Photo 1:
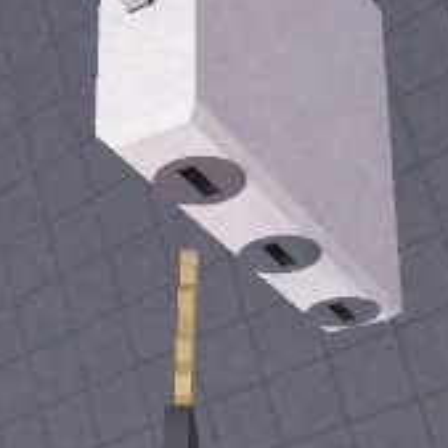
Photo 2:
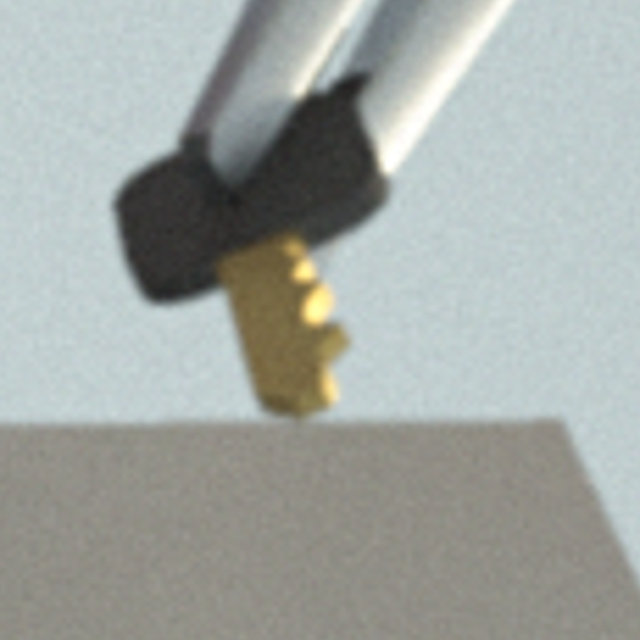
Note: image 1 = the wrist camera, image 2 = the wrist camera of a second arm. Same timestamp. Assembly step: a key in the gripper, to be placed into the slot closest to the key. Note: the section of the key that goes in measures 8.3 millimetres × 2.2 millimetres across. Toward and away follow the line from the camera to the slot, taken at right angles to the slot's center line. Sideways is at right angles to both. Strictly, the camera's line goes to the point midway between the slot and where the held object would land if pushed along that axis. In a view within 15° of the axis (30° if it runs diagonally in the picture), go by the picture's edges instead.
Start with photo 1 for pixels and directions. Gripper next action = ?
Turn the key 26° anticlockwise, as seen from its back end. Shift the key 2 mm to the right and 3 mm away from the viewer. Then guide it straight in.
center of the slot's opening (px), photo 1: [199, 181]
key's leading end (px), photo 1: [189, 254]
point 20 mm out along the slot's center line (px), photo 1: [199, 301]
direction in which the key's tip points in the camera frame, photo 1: [0.06, -0.95, 0.31]
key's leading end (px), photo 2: [314, 403]
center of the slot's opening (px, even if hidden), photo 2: [302, 505]
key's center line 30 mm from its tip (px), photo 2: [257, 230]
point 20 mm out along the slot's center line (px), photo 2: [262, 360]
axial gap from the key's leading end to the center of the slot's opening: 14 mm
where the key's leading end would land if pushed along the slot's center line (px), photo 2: [345, 505]
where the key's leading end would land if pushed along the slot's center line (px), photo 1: [189, 172]
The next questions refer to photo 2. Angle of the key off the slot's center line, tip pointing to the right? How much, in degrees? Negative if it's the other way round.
1
